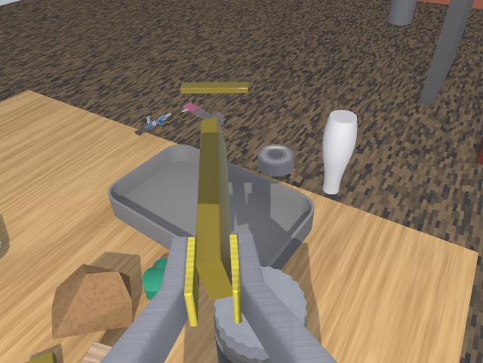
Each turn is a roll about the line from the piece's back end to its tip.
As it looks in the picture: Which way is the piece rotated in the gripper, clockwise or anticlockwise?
anticlockwise
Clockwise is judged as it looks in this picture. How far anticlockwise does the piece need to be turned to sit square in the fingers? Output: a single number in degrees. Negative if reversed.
-12
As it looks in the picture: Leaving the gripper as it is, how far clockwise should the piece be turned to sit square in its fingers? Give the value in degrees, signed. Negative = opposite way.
+12
